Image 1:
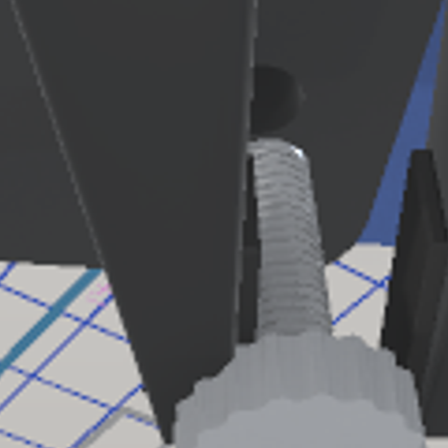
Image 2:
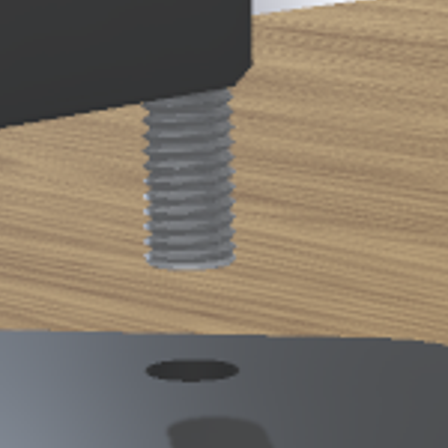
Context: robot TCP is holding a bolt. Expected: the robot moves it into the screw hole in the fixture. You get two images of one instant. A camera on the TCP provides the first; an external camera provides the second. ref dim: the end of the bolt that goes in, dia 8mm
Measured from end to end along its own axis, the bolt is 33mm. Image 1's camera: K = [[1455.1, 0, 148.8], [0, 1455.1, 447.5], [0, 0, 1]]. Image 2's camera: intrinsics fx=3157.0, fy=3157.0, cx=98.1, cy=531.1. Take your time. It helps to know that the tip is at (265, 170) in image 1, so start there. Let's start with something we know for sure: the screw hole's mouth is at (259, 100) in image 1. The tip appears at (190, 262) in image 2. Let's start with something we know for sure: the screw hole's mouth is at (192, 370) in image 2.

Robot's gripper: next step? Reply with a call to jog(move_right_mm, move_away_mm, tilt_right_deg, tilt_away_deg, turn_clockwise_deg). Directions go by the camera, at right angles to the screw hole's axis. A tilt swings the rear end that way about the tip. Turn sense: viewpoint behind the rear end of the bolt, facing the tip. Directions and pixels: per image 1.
jog(0.0, 0.1, -1, 0, 0)
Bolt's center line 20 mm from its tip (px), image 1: (285, 339)
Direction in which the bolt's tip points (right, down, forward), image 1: [-0.04, -0.81, 0.59]
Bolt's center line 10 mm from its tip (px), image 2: (188, 145)
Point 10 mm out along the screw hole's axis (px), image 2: (191, 256)
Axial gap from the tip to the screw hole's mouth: 9.4 mm
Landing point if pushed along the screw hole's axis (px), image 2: (191, 370)
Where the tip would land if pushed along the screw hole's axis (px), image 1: (258, 99)
